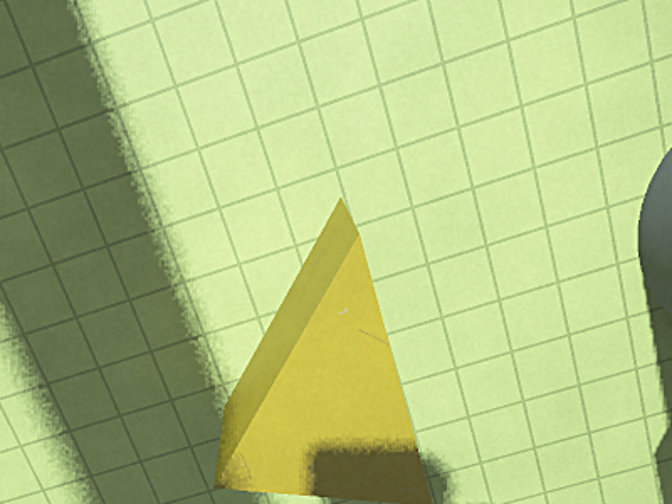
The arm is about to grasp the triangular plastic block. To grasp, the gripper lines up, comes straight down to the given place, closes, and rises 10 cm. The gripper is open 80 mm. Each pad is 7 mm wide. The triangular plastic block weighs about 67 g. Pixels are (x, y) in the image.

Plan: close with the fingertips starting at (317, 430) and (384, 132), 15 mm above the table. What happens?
A finger hits the triangular plastic block on the way in.
